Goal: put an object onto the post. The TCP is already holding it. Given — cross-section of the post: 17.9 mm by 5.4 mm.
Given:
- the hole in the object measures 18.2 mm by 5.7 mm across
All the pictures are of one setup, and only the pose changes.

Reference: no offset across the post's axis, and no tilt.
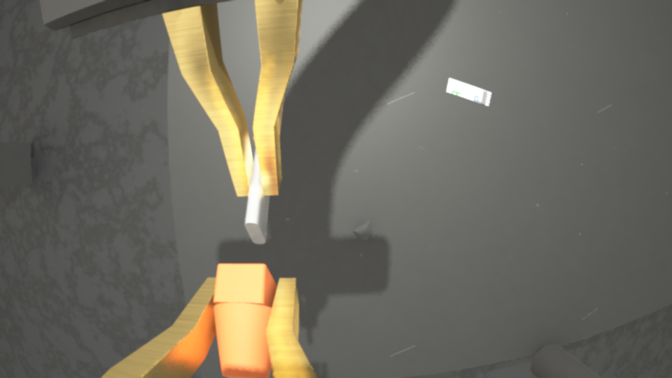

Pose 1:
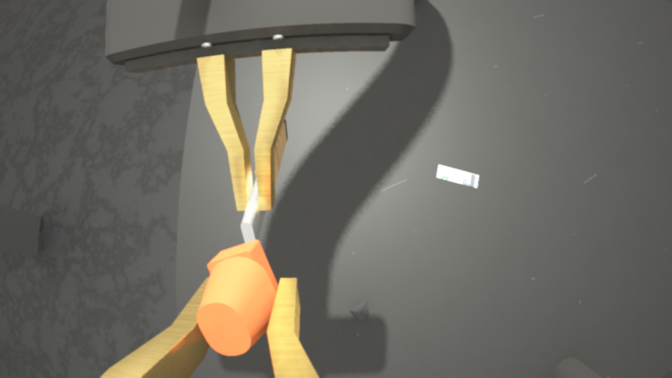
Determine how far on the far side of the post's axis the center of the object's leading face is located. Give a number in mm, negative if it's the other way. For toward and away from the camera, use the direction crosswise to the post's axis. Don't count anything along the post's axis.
-9.0
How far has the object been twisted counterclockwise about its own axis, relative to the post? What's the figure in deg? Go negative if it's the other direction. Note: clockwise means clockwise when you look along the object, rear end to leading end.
18
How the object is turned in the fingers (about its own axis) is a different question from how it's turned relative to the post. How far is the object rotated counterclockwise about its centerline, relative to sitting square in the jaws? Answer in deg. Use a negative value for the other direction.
17
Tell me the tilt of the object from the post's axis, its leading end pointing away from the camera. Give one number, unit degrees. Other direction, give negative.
25

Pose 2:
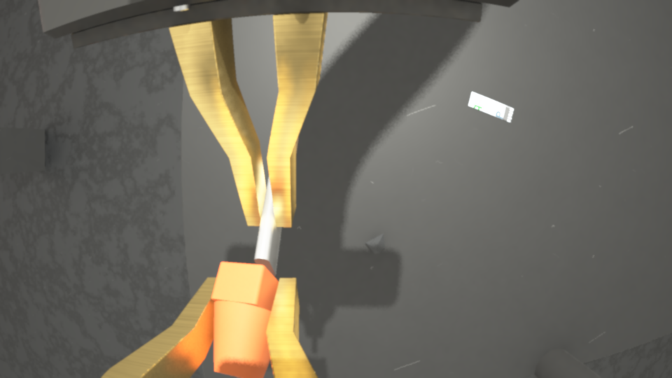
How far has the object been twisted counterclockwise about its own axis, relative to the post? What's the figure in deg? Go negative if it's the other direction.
9
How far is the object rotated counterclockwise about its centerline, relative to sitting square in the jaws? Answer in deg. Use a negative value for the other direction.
9
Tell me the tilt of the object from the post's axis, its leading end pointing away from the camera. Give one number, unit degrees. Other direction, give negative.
-1

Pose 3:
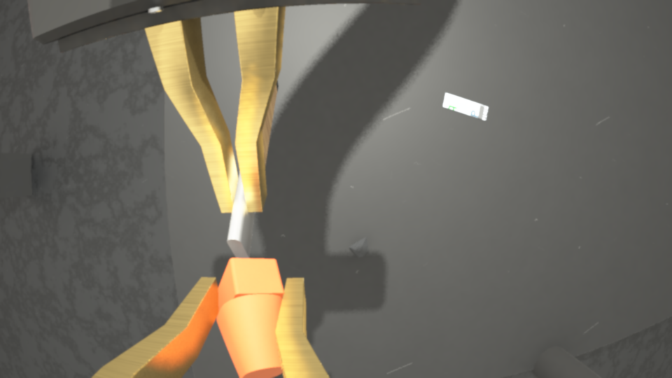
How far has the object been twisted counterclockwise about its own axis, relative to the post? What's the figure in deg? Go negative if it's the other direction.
-30
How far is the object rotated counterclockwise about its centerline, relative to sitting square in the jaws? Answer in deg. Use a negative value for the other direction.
-29
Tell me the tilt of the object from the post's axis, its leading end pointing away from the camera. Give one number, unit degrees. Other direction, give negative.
7

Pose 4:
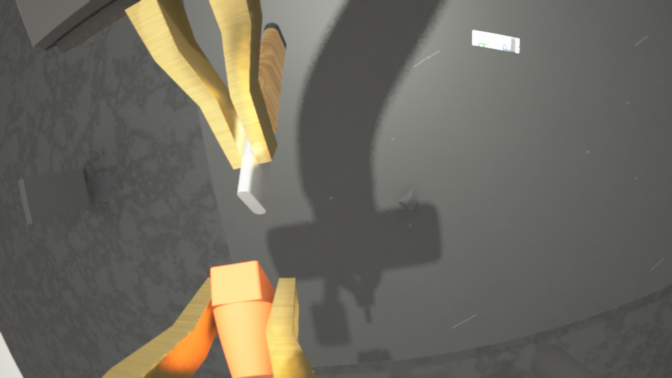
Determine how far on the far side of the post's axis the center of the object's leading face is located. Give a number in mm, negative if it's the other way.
7.7
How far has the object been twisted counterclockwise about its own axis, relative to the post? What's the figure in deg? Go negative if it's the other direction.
-13
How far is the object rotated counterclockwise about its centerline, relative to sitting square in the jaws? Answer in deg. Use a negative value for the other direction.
0
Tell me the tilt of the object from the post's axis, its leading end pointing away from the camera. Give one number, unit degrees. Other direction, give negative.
5

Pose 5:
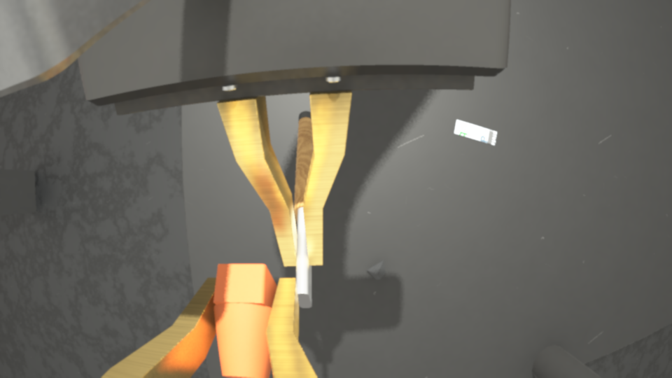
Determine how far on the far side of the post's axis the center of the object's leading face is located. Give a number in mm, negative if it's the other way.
-23.5
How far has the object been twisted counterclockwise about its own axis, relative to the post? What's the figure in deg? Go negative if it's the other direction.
0
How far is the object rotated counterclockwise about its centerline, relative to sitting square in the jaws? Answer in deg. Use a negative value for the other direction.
0
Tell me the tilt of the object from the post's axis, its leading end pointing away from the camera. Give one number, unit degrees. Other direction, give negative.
-5

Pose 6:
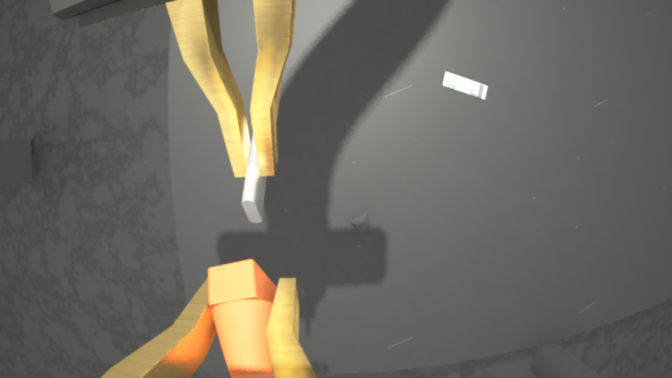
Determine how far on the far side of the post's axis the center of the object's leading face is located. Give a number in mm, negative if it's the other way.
-0.1
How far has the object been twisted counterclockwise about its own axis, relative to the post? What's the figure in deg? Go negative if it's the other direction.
6
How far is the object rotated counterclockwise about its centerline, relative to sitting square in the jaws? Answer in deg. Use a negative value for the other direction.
7
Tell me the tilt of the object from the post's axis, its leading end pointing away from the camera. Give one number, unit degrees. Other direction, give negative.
5

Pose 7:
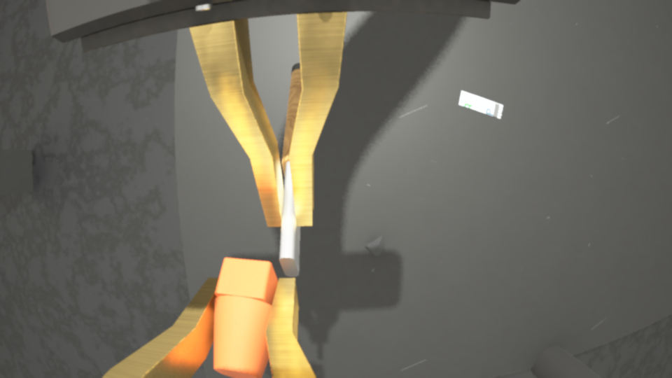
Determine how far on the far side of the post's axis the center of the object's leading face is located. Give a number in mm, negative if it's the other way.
2.4
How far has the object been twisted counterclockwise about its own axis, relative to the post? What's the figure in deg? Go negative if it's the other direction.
0
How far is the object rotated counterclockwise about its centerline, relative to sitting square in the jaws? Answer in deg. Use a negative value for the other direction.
0
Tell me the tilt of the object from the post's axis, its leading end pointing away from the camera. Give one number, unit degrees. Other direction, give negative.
3
